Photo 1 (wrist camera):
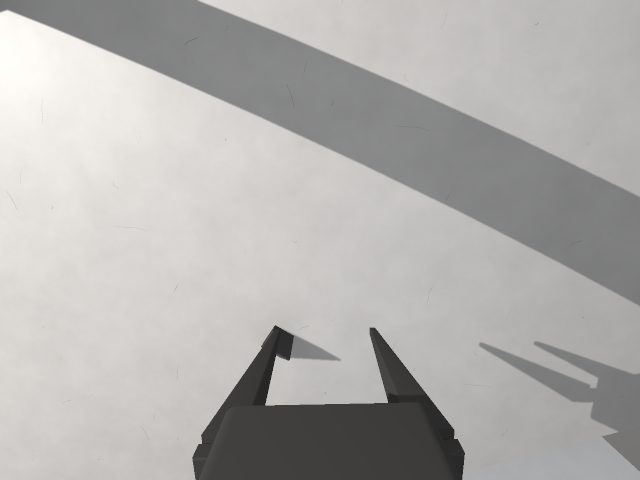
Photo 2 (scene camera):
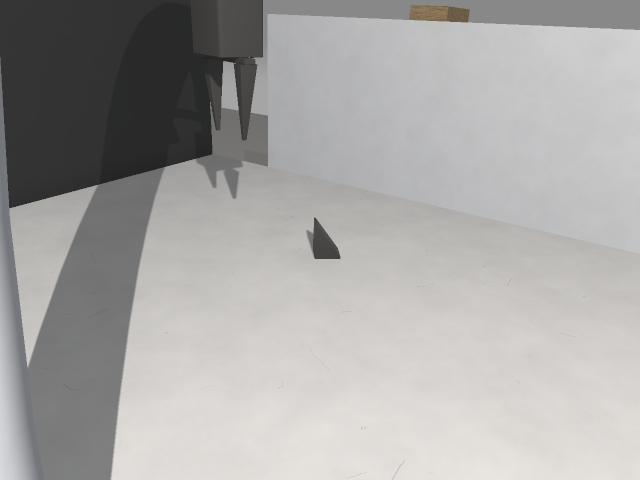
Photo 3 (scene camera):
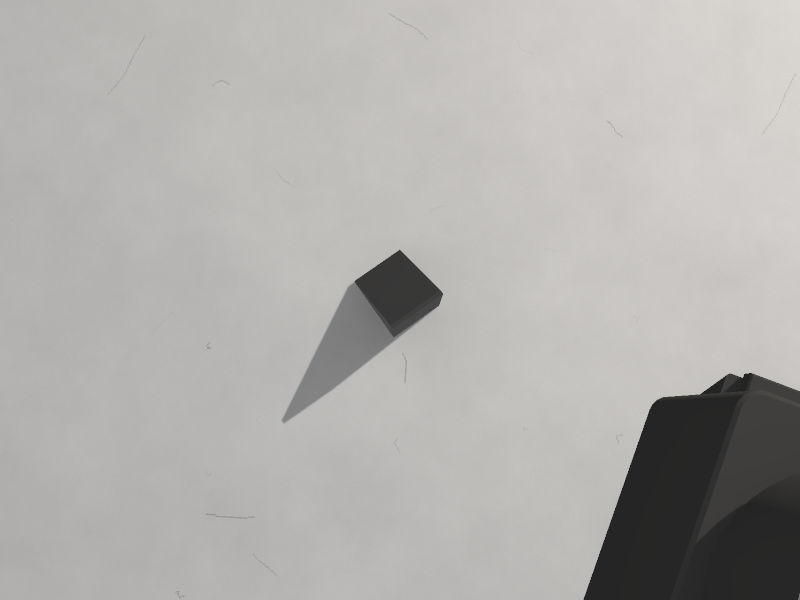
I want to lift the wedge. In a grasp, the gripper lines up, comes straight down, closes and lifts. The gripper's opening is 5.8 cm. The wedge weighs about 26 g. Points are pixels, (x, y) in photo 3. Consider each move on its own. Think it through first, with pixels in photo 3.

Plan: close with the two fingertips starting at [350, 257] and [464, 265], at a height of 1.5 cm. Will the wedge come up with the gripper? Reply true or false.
Way in: clear.
The fingers overlap it by 0.6 cm from their tips.
They meet a corner or a slope.
That's too steep for friction to hold.
Answer: false

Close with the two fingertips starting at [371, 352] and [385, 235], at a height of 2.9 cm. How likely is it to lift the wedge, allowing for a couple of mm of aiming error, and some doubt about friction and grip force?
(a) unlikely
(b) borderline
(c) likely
Way in: clear.
The fingers overlap it by 0.7 cm from their tips.
They meet a corner or a slope.
That's too steep for friction to hold.
Answer: a
